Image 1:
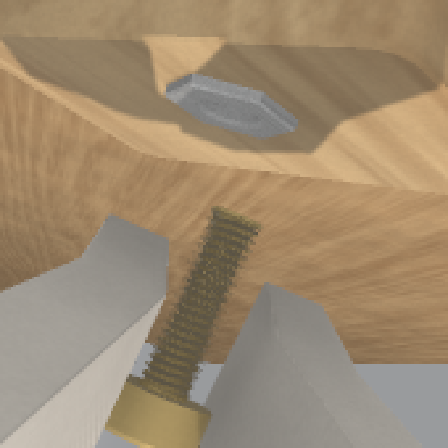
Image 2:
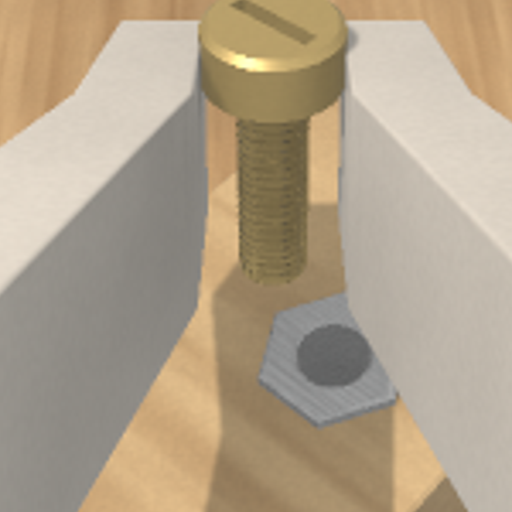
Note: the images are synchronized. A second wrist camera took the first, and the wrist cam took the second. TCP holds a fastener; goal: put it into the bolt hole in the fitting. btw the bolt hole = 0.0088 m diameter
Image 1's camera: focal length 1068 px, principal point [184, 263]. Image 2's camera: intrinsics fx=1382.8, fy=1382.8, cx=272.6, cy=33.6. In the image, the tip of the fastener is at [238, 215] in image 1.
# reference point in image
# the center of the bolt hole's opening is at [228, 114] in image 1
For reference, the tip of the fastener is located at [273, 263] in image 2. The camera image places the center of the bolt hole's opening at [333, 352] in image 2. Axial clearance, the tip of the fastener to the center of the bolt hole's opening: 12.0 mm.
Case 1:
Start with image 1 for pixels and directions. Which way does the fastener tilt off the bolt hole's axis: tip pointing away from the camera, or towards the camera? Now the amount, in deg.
towards, 6°
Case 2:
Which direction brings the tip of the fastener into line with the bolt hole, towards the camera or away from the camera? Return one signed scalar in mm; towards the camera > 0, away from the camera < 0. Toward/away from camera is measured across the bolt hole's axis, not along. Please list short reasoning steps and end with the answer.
Image 1: tip at [238, 215], bolt hole at [228, 114]
Image 2: tip at [273, 263], bolt hole at [333, 352]
Let g be the gap along the axis, d the offset away from image 1's camera, and s the offset to the right in image 1
s ≈ 5.5 mm
In image 1 it looks 12.9 mm out along the axis: 0.96 g + 0.27 d - 0.01 s = 12.9
In image 2 it looks 10.5 mm out along the axis: 0.57 g + 0.82 d - 0.09 s = 10.5
Solving: g = 12.1 mm, d = 5.0 mm
Answer: 5.0
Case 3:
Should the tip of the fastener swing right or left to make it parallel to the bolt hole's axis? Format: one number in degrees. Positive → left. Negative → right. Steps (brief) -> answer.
Tip at [238, 215]
30 mm back along its center line: [153, 413]
If it were straight, that would be at [172, 422]
The difference has a component of 20.9 px left
At about 7.28 px/mm, that's 20.9 / 7.28 = 2.9 mm
Its tail end leans asin(2.9 / 30) = 6° that way, so its tip points right
Answer: 6
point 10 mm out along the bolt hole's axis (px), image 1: [206, 182]
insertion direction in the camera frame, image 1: [0.30, -0.94, 0.13]
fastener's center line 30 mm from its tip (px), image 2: [273, 52]
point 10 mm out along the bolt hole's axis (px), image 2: [328, 301]
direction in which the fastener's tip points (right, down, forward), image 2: [0.00, 0.82, 0.57]
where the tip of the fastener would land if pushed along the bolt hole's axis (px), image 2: [280, 325]
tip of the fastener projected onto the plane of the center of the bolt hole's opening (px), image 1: [263, 135]
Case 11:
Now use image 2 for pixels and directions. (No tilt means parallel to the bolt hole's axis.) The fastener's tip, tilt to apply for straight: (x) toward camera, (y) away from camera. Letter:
y
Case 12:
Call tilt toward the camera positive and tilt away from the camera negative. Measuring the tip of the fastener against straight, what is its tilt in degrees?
+7°
